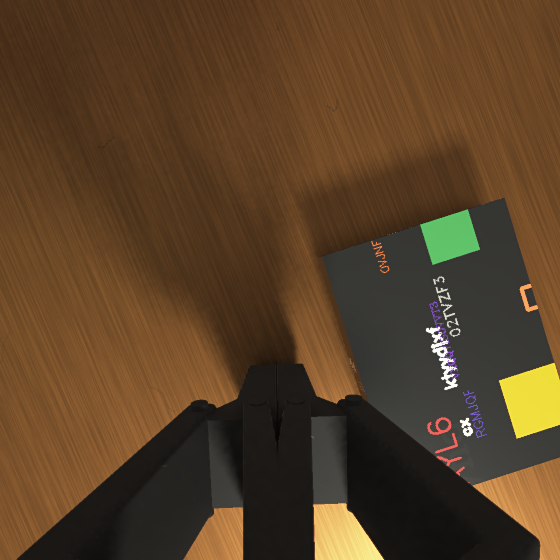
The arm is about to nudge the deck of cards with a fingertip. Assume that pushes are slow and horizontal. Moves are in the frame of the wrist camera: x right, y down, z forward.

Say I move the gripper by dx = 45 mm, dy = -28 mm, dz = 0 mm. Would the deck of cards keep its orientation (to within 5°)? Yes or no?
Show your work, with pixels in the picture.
The push goes from (277, 396) to (404, 318).
In the picture, it goes mostly right.
The center of mass is at (442, 349). Projected to the push's height, it's at (437, 347).
The push's line passes above the center of mass.
Pushing right, above the center of mass, turns it clockwise.
Answer: No
